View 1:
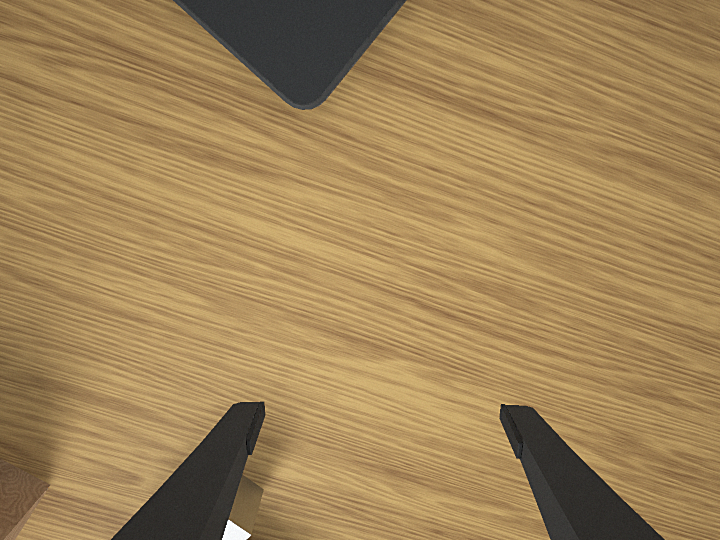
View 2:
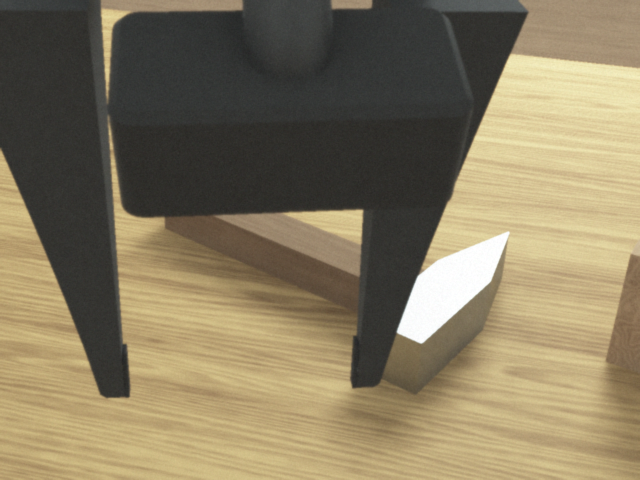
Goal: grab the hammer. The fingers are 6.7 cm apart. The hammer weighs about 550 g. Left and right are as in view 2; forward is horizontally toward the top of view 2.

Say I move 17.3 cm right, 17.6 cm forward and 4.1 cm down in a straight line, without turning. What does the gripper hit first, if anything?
The block
